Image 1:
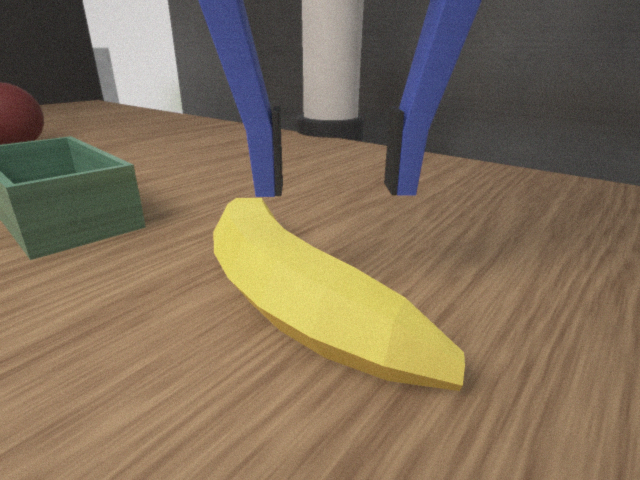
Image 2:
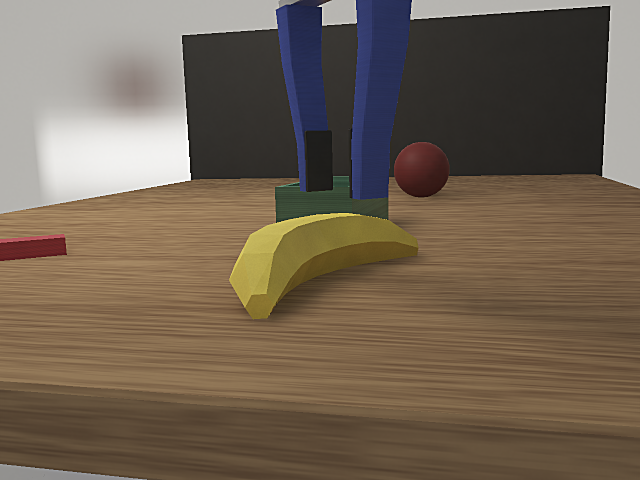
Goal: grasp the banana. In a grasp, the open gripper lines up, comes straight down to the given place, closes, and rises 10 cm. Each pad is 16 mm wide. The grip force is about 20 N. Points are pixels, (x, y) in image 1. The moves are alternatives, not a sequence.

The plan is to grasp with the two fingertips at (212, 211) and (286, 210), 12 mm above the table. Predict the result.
It slips out of the fingers as they lift.

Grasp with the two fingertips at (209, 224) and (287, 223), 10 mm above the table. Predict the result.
It's held firmly, and lifts cleanly.

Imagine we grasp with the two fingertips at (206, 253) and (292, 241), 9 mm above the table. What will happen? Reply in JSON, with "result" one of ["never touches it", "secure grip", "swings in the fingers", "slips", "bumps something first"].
{"result": "secure grip"}

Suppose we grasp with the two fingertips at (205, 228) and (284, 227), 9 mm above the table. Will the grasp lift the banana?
Yes

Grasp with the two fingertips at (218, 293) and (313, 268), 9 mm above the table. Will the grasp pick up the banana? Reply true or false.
true
